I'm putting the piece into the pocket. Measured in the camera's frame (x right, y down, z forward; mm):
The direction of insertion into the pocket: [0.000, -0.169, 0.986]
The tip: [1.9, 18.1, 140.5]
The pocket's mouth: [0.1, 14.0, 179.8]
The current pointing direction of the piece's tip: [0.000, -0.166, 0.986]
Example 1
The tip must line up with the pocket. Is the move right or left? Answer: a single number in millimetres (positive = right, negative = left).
-2
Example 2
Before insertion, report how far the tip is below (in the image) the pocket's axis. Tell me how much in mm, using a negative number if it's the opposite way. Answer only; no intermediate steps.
-3
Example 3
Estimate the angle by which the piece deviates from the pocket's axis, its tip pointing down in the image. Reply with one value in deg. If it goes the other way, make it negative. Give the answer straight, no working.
0
